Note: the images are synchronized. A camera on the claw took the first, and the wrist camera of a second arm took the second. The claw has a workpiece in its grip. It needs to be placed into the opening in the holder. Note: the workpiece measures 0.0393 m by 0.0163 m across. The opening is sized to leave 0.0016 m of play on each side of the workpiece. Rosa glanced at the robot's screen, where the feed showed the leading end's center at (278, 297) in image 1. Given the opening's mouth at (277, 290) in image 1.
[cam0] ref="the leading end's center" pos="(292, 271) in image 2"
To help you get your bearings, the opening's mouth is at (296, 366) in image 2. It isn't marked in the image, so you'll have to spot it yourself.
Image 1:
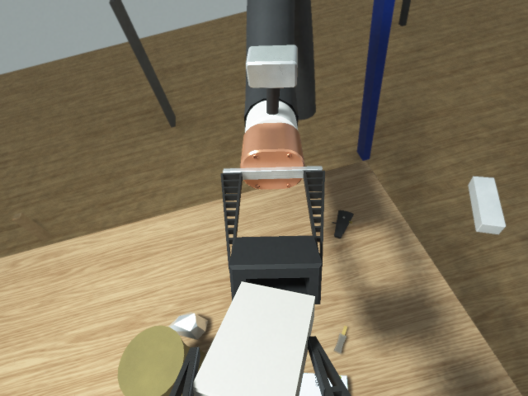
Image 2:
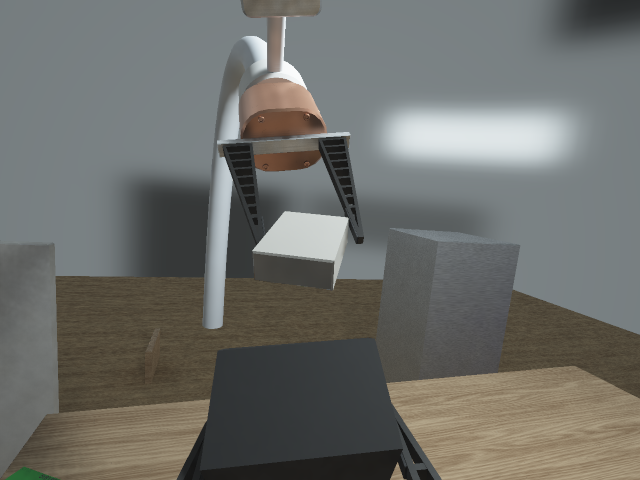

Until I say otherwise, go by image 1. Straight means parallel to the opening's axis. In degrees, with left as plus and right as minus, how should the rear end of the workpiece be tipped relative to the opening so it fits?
-17°
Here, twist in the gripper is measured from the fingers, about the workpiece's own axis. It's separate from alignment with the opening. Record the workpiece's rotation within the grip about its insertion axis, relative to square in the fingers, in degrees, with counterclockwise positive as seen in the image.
+4°
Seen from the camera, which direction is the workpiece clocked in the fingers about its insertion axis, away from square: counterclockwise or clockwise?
counterclockwise
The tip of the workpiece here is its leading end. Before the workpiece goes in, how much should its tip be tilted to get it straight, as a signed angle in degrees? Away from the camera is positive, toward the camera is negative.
+13°
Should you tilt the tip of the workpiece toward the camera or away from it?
away
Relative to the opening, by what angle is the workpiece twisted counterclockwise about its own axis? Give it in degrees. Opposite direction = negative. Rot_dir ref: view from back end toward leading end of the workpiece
0
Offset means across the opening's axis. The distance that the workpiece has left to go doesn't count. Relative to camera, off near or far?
Near
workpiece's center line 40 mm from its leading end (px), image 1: (253, 373)
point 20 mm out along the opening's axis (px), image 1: (278, 311)
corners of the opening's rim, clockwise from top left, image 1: (245, 278), (309, 277), (308, 301), (247, 302)
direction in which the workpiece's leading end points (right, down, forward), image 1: [0.29, -0.54, 0.79]
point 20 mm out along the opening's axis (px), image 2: (294, 328)
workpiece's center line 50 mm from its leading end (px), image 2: (314, 229)
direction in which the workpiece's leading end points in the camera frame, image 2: [-0.19, 0.44, -0.88]
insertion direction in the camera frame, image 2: [0.10, 0.64, -0.76]
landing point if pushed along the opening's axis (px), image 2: (295, 335)
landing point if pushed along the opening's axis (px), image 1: (276, 261)
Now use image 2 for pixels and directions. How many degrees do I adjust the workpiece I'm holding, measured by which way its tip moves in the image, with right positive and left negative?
17°
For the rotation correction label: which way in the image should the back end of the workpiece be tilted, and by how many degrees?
Left, 17°
